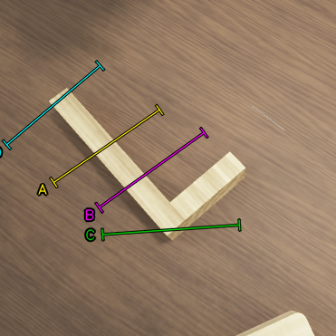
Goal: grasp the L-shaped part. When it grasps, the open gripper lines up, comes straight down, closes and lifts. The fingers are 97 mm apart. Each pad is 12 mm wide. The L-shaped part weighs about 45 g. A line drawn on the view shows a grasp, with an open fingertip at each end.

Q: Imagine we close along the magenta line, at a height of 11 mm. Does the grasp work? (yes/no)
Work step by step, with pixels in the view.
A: Open fingertips: (99, 207) and (203, 132)
Way in: clear.
The fingers overlap it by 12 mm from their tips.
Width at the pads: 16 mm
Once gripped, the pads press on it head-on.
Weight: about 45 g
Center of mass: (145, 171), 11 mm horizontally from the middle of where it's gripped
The pads can hold that.
Answer: yes
